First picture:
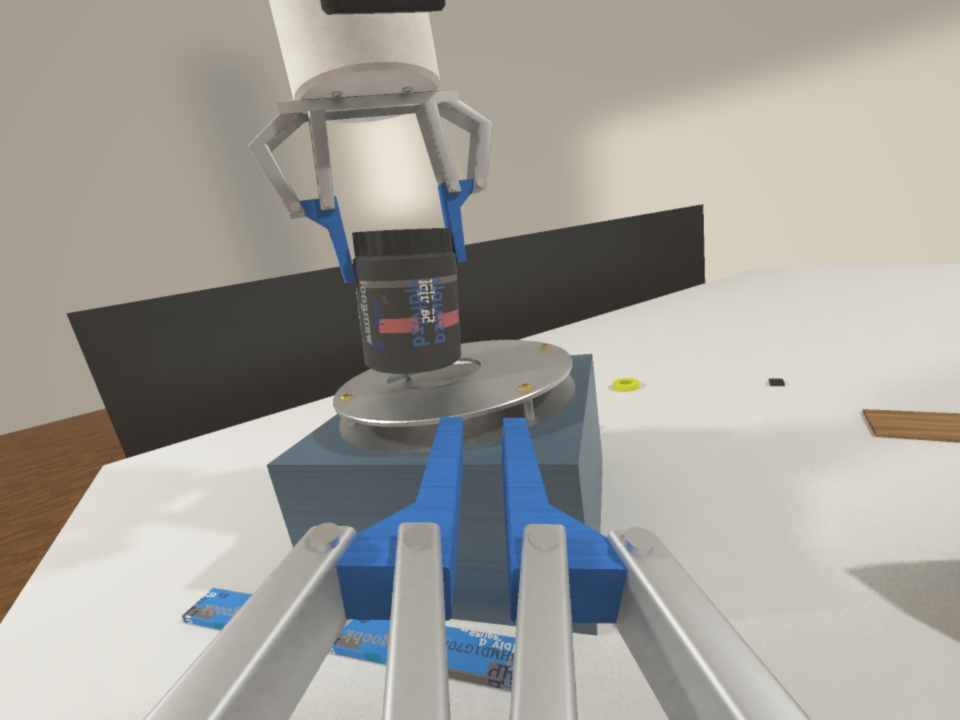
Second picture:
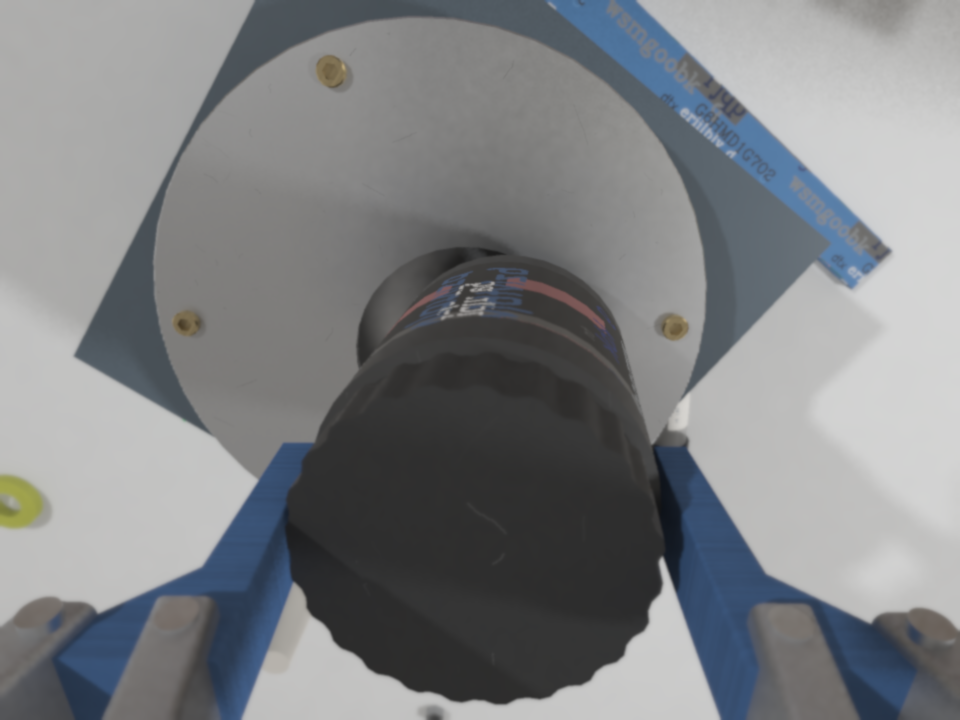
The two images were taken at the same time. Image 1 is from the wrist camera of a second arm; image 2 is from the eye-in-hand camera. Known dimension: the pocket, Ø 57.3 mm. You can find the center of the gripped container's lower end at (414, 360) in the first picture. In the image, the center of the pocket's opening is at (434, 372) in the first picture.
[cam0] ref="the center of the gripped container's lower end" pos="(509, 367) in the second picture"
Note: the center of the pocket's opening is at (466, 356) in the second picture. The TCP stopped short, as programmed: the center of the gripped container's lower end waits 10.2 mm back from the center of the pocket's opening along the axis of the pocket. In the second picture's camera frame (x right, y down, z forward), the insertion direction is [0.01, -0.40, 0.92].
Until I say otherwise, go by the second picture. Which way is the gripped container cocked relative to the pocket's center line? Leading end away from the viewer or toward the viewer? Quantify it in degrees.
2° away

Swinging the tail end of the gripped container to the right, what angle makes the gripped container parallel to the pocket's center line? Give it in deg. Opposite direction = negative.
6

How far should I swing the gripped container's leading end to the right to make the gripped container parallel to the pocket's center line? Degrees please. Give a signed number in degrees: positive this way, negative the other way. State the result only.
-6

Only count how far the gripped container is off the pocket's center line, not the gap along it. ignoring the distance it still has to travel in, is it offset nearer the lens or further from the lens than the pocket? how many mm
nearer the lens, 2 mm

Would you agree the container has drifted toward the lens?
Yes
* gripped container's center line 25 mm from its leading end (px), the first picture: (410, 318)
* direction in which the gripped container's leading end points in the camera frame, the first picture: [0.05, 0.96, 0.27]
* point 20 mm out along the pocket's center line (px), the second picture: (463, 389)
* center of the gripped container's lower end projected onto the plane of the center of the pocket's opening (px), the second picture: (508, 350)
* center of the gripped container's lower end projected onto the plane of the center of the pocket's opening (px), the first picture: (417, 377)
